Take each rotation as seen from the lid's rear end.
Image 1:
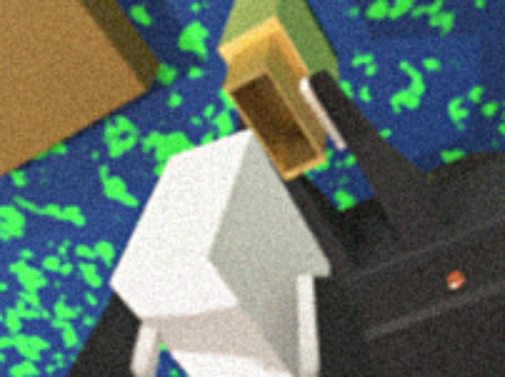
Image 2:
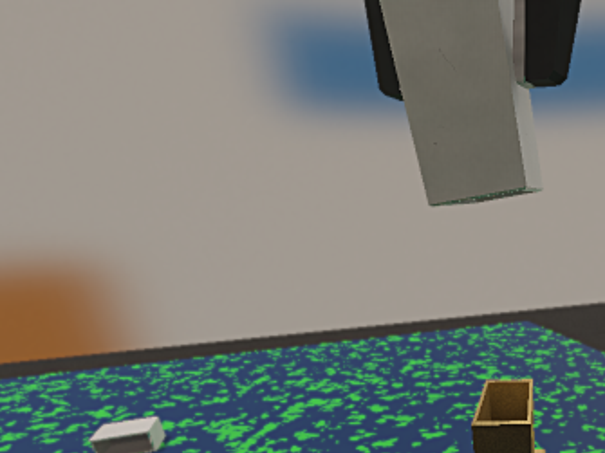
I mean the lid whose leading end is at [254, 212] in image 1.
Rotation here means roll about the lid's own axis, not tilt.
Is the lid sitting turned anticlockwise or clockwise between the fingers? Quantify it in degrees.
anticlockwise, 26°
